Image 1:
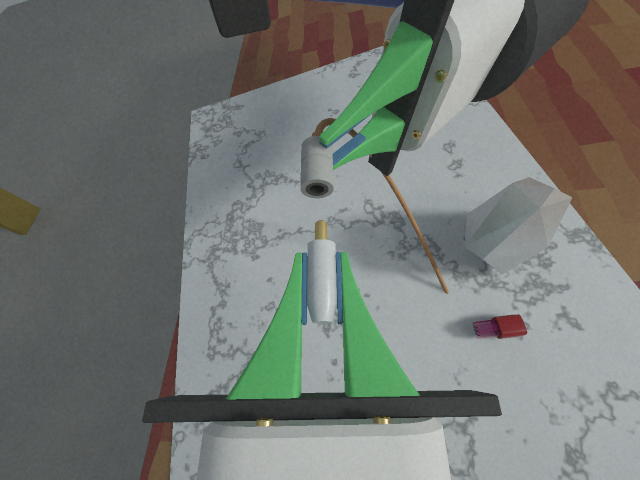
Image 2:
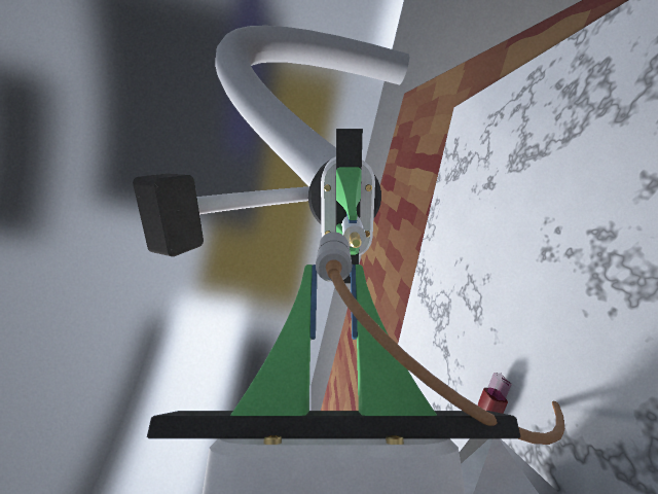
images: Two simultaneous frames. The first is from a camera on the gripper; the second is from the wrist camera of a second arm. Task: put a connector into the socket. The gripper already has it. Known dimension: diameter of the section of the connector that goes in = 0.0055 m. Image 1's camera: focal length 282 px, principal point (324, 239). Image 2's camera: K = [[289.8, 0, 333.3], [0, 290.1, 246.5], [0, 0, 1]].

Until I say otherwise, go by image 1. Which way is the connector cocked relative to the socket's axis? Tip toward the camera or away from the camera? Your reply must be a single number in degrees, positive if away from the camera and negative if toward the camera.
0.0

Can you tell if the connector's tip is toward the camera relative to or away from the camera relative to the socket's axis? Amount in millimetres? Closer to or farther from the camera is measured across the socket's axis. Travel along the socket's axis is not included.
11 mm away

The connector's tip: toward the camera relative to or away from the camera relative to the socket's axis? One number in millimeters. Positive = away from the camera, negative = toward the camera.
11

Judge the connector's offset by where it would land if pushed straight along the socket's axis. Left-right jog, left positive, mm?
2 mm

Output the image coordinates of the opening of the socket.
(317, 189)

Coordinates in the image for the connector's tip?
(321, 222)

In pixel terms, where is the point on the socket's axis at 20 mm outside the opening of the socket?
(317, 232)

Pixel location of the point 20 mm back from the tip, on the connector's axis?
(321, 264)

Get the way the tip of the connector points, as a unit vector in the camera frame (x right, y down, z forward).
[-0.02, -0.92, 0.40]

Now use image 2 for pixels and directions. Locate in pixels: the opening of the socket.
(333, 246)

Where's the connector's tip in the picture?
(356, 243)

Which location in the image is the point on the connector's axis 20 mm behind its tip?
(353, 231)

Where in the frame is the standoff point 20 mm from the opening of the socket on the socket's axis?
(333, 234)

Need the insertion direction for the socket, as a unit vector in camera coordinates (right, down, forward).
[0.00, 0.33, -0.94]

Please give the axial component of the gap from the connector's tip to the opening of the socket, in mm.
10

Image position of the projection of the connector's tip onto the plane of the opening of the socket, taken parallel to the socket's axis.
(357, 249)

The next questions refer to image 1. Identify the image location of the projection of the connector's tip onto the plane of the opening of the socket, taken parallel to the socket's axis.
(320, 202)
